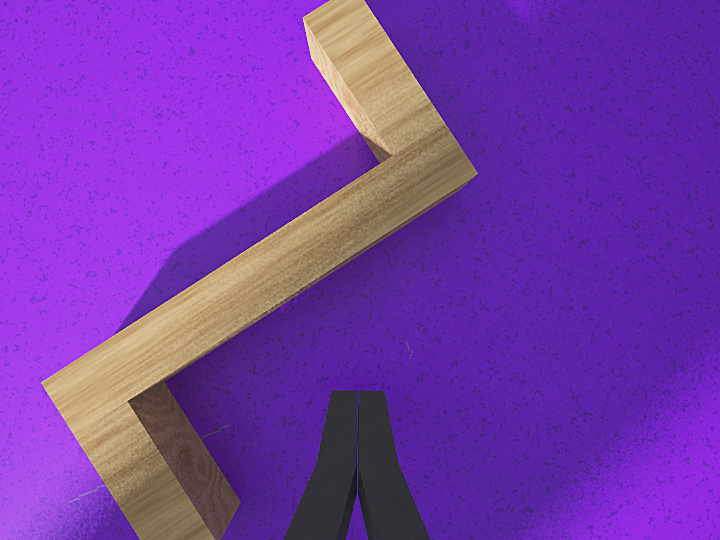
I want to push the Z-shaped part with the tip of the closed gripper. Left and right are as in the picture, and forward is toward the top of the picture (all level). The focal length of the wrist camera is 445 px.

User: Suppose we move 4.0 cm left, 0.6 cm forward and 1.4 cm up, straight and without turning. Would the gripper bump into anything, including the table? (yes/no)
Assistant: no

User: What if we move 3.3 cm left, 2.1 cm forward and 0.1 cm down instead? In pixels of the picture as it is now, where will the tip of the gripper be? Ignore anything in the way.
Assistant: (239, 326)
